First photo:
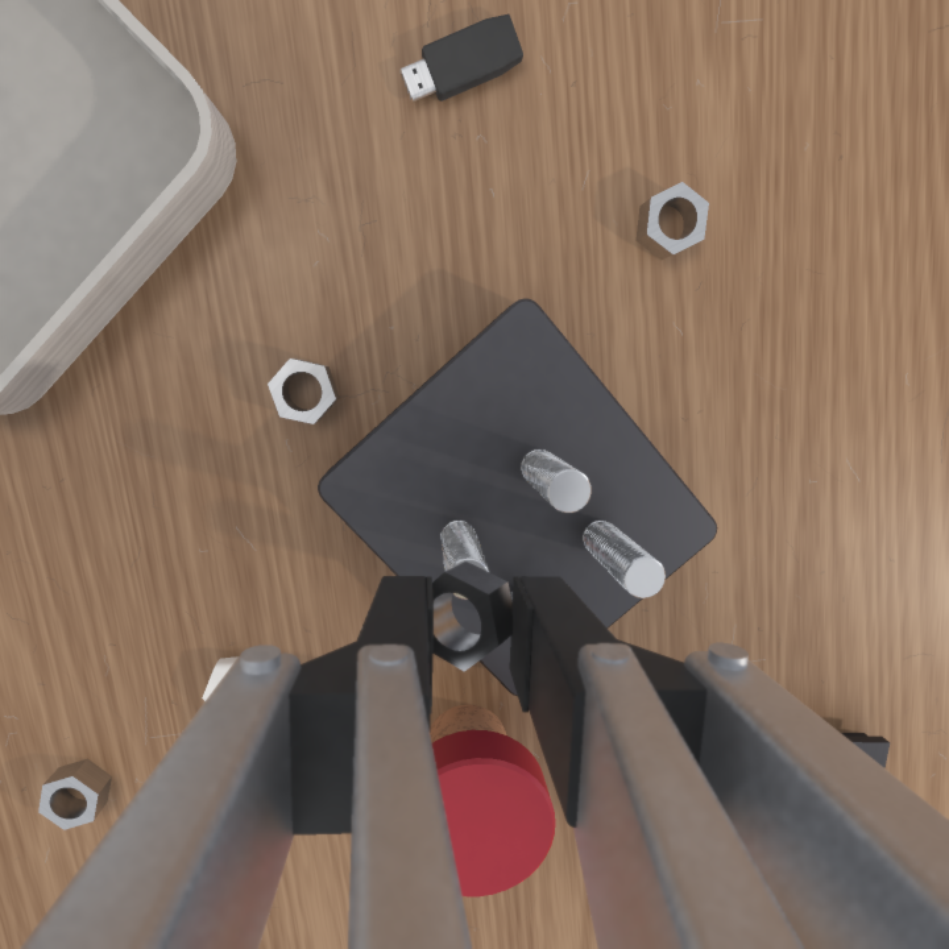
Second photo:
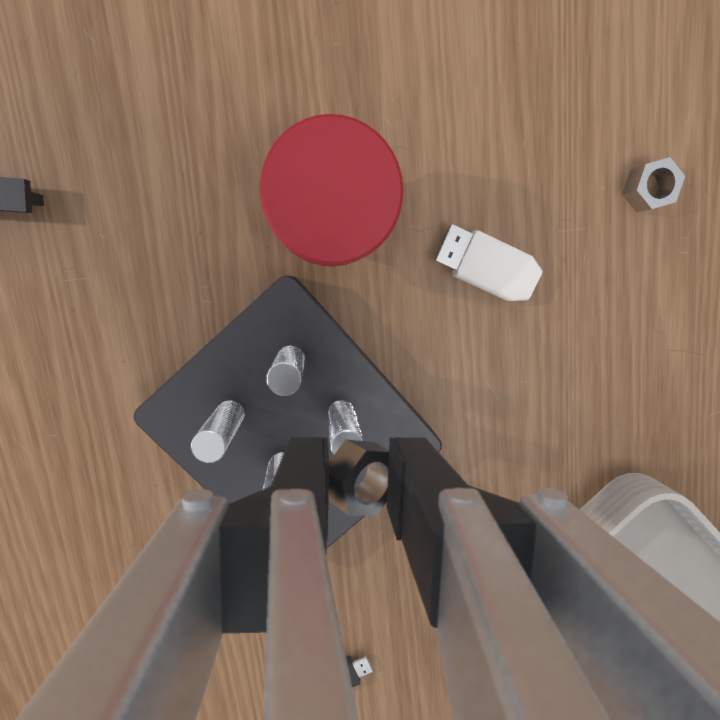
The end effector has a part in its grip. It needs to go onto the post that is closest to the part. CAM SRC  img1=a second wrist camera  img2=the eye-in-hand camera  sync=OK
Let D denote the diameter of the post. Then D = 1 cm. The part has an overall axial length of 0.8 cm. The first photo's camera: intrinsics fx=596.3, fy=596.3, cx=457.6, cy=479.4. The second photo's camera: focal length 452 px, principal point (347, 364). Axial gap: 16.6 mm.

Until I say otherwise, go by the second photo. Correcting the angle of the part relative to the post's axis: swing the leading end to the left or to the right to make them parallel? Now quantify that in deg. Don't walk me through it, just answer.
right, 31°
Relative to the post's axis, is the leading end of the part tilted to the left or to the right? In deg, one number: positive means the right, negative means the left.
-31
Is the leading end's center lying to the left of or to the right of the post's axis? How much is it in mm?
left, 0.1 mm
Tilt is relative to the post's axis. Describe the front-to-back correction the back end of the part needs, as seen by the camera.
Leaning toward the camera
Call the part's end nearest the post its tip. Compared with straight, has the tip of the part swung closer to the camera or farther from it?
closer
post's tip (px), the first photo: (468, 579)
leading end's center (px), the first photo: (475, 607)
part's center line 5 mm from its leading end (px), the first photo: (463, 615)
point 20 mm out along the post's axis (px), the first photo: (477, 616)
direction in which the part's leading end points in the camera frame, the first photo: [0.48, -0.12, 0.87]
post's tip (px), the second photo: (347, 446)
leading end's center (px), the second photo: (351, 470)
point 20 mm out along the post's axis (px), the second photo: (352, 474)
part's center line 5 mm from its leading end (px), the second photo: (363, 477)
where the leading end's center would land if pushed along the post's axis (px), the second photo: (347, 447)
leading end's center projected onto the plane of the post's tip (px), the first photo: (468, 578)
